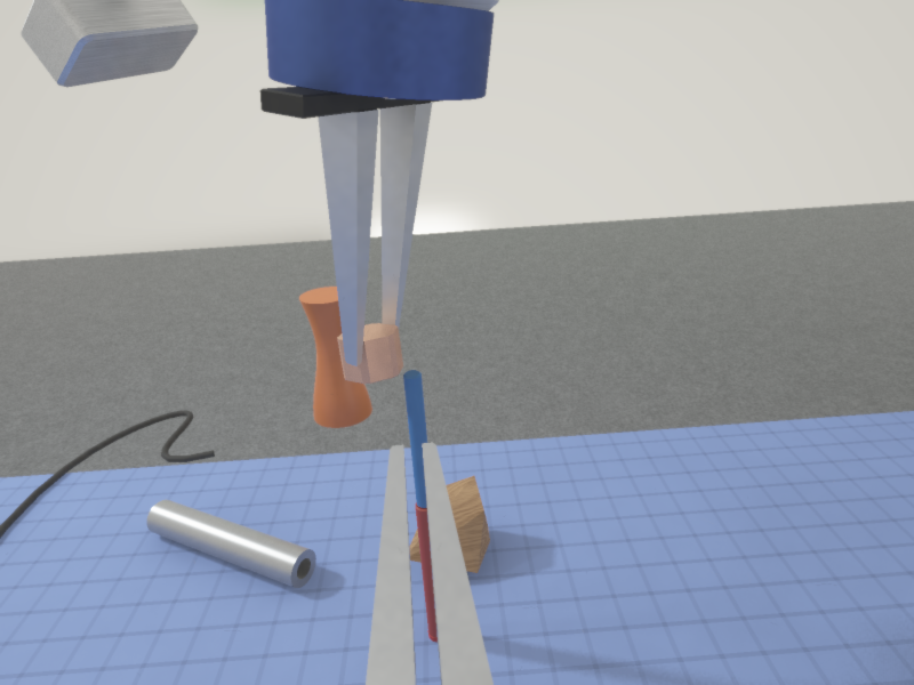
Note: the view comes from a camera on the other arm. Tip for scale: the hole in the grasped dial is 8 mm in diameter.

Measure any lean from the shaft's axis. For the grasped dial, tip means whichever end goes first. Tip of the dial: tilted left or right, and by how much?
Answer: Right by 2°
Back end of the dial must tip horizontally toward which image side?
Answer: Right
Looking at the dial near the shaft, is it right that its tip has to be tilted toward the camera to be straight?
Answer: No
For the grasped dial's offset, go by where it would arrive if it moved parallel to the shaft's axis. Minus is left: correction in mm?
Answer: 15.7 mm
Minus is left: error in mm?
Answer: -15.7 mm
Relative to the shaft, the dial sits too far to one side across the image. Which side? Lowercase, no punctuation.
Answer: left
